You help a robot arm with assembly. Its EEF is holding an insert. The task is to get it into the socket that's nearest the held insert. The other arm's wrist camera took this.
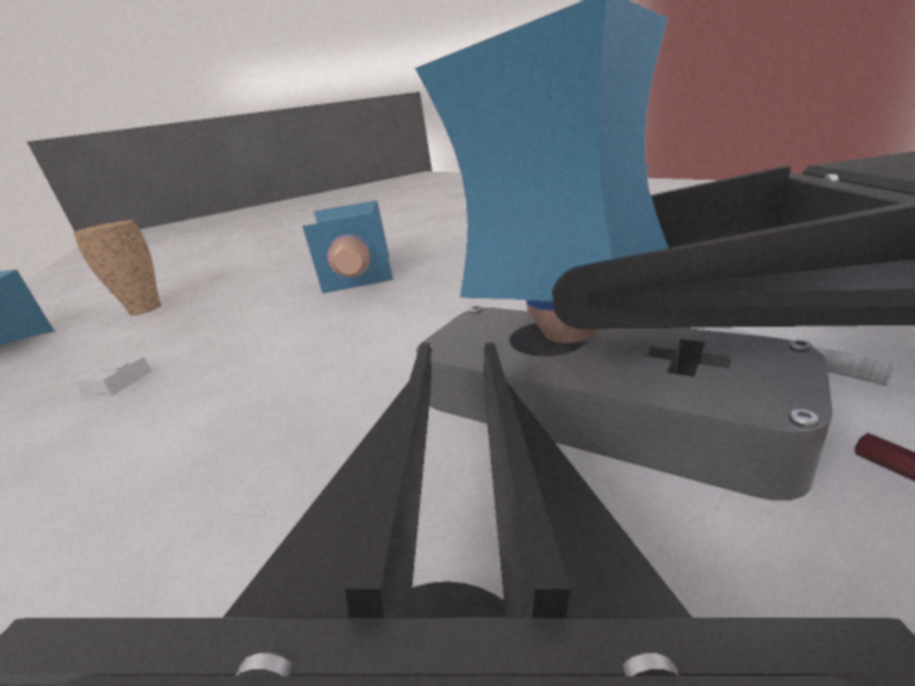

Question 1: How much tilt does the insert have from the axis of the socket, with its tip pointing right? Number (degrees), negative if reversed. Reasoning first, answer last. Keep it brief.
Tip at (571, 332)
50 mm back along its center line: (555, 171)
If it were straight, that would be at (566, 170)
The difference has a component of 10.6 px left
At about 3.68 px/mm, that's 10.6 / 3.68 = 2.9 mm
Its rear end leans asin(2.9 / 50) = 3° that way, so its tip points right
So: 3

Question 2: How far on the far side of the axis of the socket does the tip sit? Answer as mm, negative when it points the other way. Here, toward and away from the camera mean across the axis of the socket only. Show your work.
Tip at (571, 332), socket at (548, 337)
Gap along the axis ≈ 3.6 mm
Pushed straight in, it lands at (571, 341)
Its miss has a component of 5.6 px to the near side
Scale that way ≈ 1.36 px/mm
Offset = 5.6 / 1.36 = 4.1 mm
So: -4.1

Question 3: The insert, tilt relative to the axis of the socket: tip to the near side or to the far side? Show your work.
If it were straight, the insert would be seen about 64° from end-on
It's seen about 67° from end-on
Its rear end leans 67 - 64 = 3° to the far side, so its tip points to the near side
So: Near side
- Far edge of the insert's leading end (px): (570, 323)
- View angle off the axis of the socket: 63°
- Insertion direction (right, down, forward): [0.14, 0.88, 0.44]
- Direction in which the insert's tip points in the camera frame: [0.19, 0.91, 0.37]
